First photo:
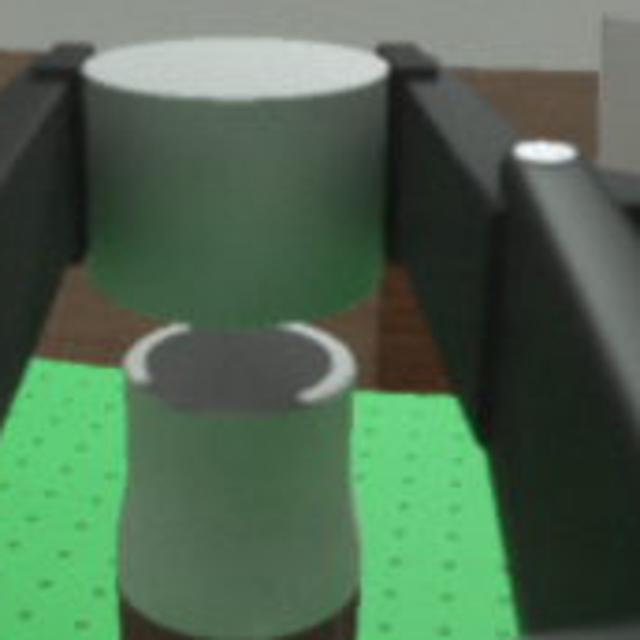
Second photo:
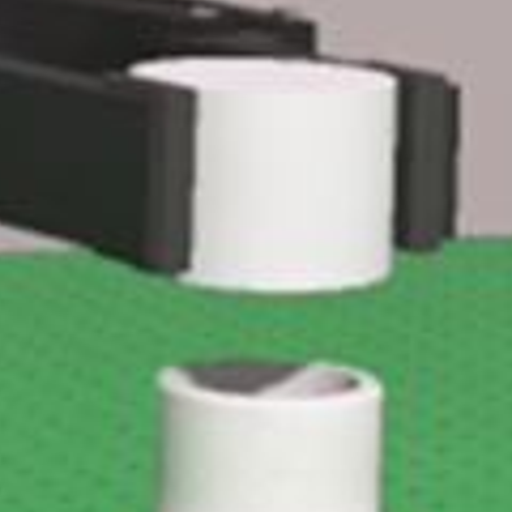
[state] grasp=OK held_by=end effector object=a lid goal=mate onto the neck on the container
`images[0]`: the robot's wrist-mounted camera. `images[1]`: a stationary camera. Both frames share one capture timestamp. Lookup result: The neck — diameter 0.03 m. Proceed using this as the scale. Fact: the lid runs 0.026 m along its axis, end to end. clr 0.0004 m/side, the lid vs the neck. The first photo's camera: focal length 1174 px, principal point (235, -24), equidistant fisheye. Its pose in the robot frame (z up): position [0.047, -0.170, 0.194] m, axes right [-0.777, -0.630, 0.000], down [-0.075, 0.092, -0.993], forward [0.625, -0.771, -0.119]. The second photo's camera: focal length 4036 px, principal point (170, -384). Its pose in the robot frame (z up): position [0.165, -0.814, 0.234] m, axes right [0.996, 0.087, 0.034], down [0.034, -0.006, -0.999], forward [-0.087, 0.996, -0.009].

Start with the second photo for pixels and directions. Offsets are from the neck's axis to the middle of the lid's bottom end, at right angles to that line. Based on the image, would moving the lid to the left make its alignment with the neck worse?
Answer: Yes
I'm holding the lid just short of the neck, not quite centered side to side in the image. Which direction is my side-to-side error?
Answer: Leftward.
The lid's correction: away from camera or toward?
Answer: Toward the camera.
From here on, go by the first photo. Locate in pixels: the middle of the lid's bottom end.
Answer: (235, 271)
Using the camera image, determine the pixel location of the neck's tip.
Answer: (238, 360)
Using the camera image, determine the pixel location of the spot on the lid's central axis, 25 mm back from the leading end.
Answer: (235, 71)
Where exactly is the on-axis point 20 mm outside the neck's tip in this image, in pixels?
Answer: (238, 215)
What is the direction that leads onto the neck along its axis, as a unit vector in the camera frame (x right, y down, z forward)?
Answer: [0.00, 0.99, 0.12]
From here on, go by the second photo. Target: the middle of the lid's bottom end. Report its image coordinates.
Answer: (256, 268)
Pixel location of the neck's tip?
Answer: (268, 379)
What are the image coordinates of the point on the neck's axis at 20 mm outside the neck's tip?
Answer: (273, 229)
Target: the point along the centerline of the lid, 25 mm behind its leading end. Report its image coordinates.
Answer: (262, 82)
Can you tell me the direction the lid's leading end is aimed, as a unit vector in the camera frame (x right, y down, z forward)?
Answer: [-0.03, 1.00, 0.01]
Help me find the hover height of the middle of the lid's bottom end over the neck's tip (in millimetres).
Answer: 14 mm
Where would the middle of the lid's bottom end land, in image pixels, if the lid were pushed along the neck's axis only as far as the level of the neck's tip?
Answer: (253, 373)
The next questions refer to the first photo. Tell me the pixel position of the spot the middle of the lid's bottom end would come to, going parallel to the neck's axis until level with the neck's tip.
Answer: (235, 374)
